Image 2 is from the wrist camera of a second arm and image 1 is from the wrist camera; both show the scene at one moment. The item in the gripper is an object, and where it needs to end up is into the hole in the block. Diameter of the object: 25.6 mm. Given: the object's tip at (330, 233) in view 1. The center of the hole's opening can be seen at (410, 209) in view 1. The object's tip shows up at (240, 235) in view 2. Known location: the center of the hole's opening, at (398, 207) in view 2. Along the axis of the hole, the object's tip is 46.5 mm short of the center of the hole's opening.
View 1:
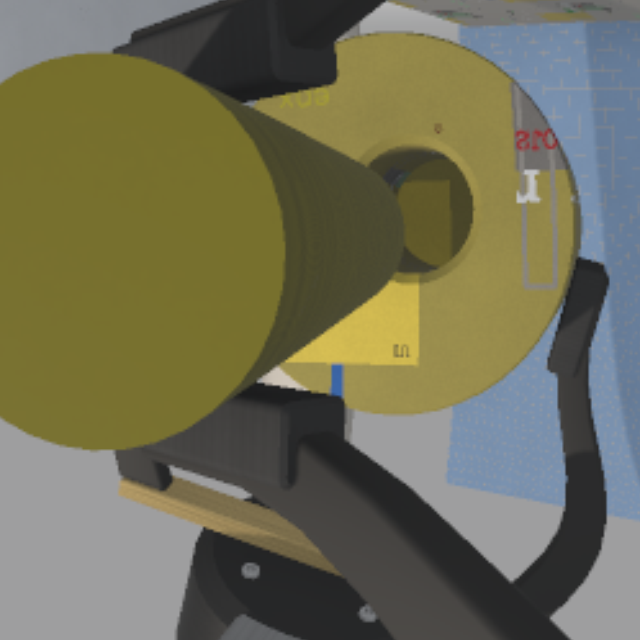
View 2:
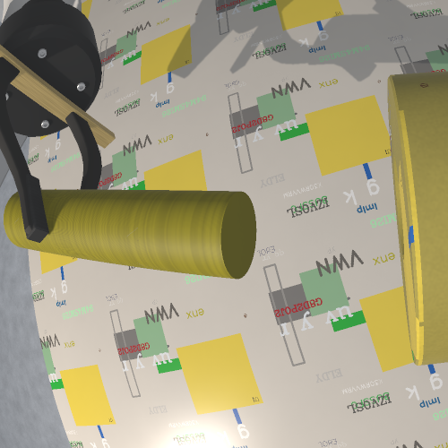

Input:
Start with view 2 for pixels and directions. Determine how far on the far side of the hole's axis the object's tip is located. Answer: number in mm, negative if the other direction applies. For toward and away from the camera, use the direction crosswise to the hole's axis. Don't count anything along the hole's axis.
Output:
-6

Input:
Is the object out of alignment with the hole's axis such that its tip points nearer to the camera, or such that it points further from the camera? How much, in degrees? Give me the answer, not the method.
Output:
Nearer, 1°

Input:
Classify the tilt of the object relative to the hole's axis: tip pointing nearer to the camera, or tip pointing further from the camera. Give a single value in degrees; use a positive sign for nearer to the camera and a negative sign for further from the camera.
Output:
1

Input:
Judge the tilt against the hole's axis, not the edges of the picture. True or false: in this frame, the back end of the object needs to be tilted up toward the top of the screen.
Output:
False

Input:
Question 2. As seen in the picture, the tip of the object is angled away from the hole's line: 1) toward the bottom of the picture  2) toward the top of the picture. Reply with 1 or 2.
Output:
1
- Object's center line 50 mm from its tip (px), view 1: (276, 237)
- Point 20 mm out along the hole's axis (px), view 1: (391, 207)
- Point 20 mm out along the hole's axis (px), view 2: (330, 213)
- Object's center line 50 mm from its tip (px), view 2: (116, 226)
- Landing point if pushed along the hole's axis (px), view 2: (400, 221)
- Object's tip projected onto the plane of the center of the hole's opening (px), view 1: (386, 233)

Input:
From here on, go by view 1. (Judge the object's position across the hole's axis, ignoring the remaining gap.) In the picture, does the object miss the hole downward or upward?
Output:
It misses downward in the picture.

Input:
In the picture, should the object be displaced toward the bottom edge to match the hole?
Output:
No
